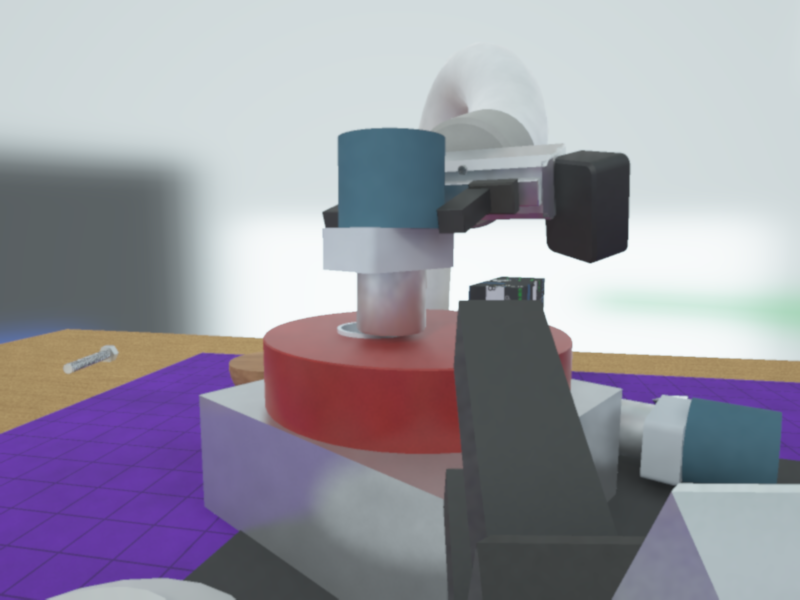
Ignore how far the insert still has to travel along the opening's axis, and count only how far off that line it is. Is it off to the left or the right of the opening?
right

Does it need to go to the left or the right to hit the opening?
left

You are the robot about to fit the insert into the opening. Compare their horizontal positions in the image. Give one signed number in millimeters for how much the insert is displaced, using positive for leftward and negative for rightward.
-8 mm

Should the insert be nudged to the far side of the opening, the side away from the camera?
Yes

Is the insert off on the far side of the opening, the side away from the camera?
No

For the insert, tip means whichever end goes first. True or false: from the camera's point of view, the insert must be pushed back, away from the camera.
True
